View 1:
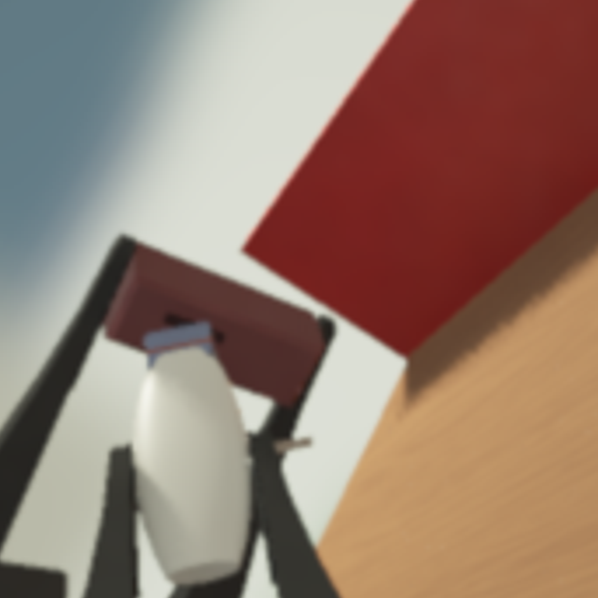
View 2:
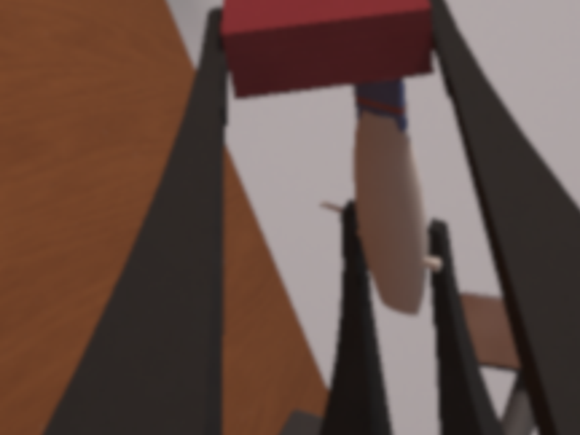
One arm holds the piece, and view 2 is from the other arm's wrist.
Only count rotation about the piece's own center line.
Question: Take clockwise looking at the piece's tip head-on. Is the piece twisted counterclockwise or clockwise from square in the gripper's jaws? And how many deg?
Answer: 7° clockwise
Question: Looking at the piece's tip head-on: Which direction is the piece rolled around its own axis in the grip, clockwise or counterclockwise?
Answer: clockwise
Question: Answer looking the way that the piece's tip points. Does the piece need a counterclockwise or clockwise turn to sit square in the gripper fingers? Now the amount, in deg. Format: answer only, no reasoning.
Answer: 7° clockwise
